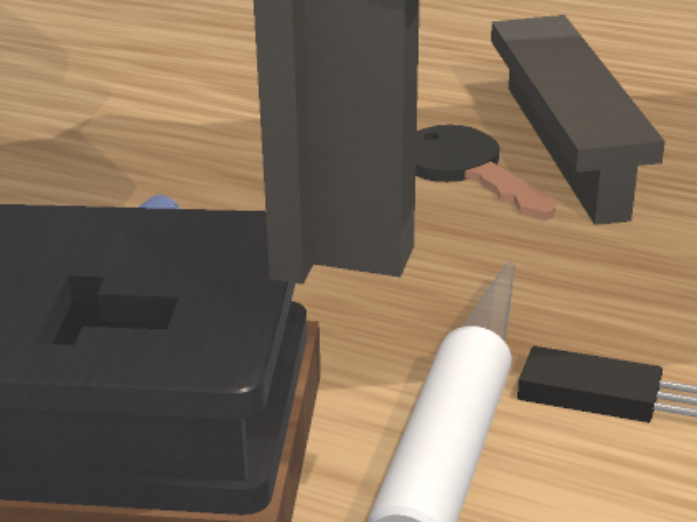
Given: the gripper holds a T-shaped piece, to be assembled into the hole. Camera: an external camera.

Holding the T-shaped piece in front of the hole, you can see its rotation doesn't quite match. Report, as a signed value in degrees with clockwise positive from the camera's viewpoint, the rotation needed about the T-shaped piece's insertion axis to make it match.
-10.1 degrees
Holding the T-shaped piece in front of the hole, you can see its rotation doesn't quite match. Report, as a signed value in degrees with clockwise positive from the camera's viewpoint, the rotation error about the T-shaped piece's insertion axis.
+10.1 degrees
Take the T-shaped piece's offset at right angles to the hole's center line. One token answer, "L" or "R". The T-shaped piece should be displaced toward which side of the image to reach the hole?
L
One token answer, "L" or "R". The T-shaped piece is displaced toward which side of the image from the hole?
R
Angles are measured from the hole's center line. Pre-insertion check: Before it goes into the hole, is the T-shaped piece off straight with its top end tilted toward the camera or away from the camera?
Its top end is tilted 4.1° toward the camera.
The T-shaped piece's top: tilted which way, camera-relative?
Toward the camera.
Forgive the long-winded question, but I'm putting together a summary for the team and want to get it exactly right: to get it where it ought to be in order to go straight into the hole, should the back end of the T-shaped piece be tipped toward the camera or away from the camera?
Away
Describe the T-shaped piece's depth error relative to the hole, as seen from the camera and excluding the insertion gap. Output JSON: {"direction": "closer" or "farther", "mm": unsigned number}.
{"direction": "closer", "mm": 4.1}
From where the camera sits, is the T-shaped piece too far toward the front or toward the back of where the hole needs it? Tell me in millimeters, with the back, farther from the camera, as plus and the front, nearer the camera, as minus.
-4.1 mm
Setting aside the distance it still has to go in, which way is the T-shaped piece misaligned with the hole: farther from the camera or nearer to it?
Nearer
